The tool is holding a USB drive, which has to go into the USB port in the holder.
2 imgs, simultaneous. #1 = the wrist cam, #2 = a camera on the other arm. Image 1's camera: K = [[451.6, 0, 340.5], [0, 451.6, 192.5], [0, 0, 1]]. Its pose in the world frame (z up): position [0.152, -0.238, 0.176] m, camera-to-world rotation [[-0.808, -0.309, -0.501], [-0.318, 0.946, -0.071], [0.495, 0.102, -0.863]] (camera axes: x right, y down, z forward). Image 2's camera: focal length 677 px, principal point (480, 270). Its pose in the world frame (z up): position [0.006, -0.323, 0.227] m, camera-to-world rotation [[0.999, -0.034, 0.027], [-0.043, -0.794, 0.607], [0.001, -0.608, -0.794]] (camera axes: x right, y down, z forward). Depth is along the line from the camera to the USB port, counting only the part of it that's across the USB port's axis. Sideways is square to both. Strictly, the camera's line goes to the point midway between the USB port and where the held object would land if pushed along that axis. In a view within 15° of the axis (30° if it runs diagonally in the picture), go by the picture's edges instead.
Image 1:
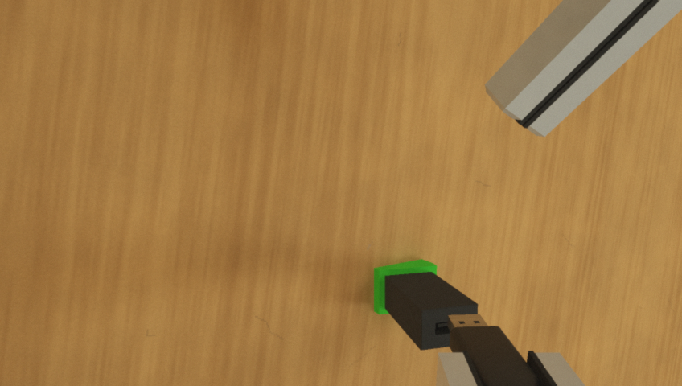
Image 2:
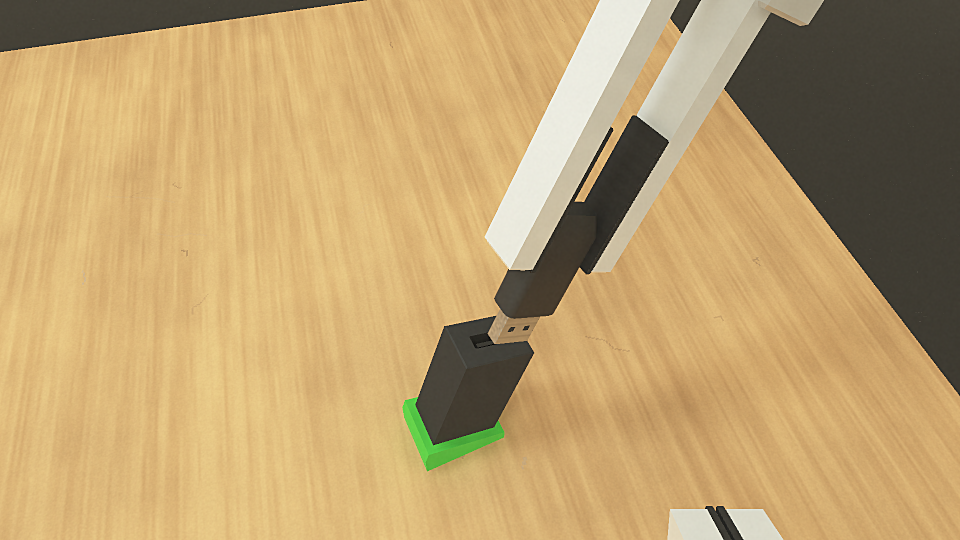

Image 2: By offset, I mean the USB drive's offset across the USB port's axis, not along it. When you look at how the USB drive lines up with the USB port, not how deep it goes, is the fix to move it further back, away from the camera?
Yes
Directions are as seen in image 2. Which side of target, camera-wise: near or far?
Near.
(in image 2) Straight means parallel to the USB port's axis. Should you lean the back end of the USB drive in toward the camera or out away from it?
toward
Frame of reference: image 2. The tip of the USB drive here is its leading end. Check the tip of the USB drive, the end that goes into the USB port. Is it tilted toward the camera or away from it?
Toward the camera
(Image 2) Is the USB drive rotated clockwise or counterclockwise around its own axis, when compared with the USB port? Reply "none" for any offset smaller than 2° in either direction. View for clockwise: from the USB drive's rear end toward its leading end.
none
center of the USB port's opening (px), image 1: (450, 327)
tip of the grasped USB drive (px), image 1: (463, 319)
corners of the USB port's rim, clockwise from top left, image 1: (435, 323), (464, 319), (464, 331), (435, 335)
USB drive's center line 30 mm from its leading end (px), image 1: (495, 370)
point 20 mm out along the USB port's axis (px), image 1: (476, 351)
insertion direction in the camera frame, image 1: [-0.22, -0.12, 0.97]
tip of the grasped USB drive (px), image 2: (507, 337)
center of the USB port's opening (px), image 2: (489, 338)
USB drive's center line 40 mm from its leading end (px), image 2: (566, 226)
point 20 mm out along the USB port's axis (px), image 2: (509, 295)
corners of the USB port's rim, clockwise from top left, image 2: (468, 336), (503, 328), (510, 341), (475, 349)
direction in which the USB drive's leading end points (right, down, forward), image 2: [-0.36, 0.77, 0.53]
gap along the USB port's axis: 9.4 mm
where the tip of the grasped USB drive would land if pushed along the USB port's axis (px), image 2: (498, 356)
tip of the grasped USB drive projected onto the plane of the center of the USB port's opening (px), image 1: (451, 310)
